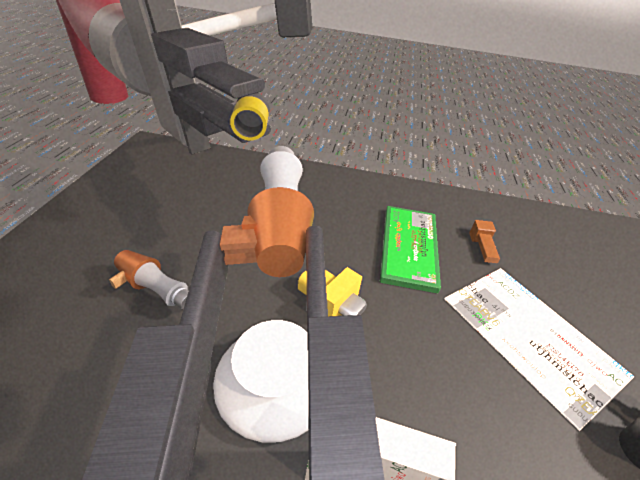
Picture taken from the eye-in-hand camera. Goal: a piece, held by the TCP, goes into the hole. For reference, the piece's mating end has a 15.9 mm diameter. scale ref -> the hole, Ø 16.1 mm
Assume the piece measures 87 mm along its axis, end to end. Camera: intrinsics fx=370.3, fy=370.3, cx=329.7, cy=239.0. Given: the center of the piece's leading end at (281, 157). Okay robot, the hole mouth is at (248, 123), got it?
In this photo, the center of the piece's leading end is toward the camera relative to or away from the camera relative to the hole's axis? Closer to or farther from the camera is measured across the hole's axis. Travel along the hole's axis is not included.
Away
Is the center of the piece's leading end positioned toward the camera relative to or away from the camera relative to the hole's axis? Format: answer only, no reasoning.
Away
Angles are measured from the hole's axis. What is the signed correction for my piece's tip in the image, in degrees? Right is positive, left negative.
2°
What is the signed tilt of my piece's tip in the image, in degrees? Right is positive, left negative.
-2°
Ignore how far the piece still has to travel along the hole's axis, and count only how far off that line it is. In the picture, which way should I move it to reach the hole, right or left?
left
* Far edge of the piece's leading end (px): (279, 168)
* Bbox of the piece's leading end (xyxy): [268, 145, 294, 168]
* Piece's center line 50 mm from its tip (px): (281, 208)
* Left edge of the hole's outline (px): (234, 120)
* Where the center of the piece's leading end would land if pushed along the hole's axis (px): (281, 155)
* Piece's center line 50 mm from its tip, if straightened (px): (277, 206)
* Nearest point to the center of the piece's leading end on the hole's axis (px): (248, 125)
